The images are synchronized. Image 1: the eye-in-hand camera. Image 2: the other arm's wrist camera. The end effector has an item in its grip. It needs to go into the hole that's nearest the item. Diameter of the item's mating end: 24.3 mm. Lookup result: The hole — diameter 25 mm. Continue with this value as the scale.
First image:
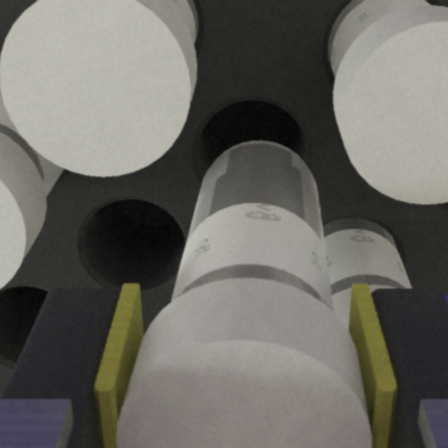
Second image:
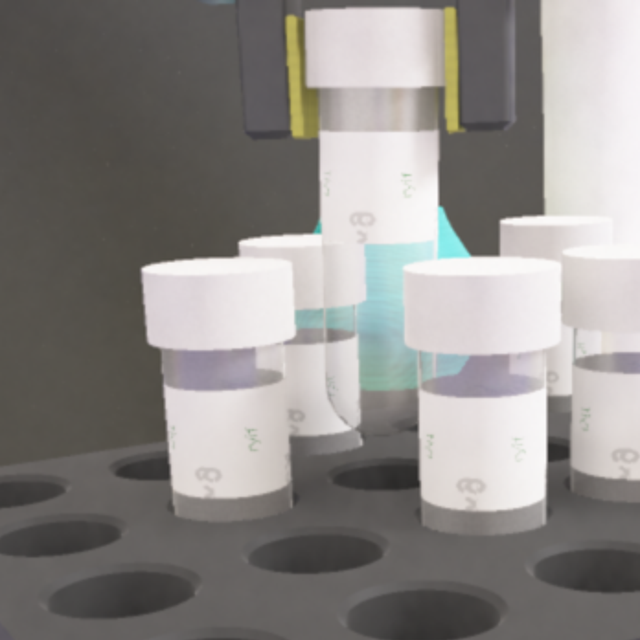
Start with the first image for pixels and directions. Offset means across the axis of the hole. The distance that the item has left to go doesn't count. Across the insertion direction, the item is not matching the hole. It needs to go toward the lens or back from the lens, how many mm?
Toward the lens, 3 mm.
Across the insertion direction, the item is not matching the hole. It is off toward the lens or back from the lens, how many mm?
Back from the lens, 3 mm.
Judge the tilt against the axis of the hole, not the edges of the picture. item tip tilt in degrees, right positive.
2
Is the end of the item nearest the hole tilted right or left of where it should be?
right
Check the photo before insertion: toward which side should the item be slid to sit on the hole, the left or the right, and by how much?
The left, 2 mm
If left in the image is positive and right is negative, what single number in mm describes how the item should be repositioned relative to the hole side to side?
+2 mm
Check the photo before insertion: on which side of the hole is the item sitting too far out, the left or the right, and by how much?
The right, 2 mm
